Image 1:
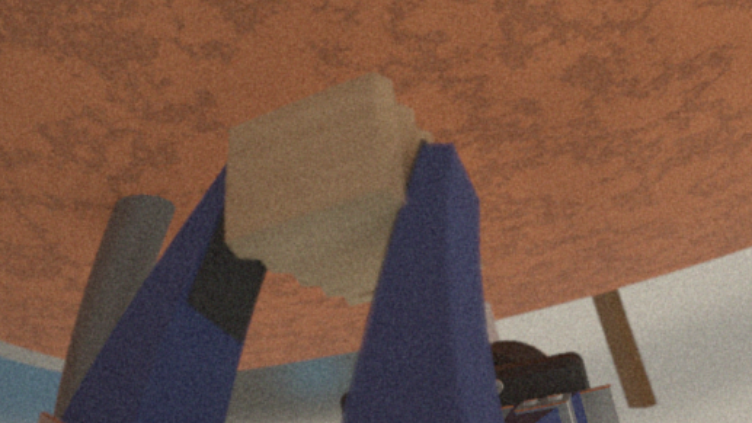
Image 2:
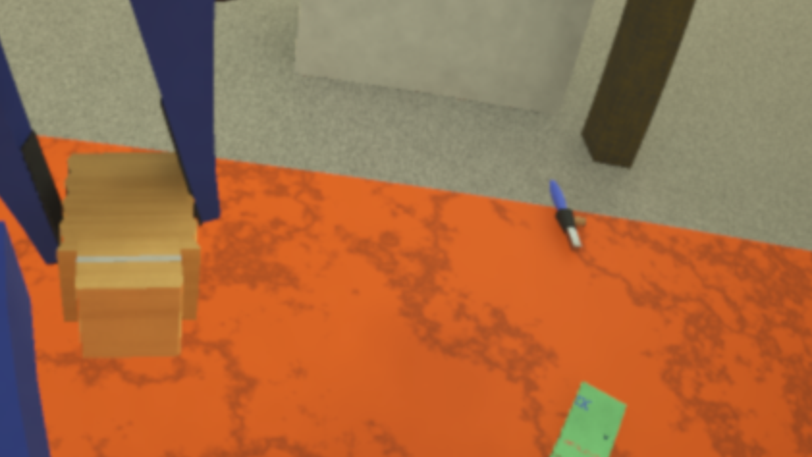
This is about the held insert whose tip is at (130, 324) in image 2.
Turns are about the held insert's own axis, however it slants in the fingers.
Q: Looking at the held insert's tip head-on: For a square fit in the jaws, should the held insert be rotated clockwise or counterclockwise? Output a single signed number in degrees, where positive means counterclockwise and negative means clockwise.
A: +18
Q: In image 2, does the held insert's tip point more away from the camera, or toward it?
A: Toward
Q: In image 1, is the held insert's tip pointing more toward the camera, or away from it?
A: Away
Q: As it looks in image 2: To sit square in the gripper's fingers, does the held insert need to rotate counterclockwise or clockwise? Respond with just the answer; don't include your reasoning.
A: Counterclockwise
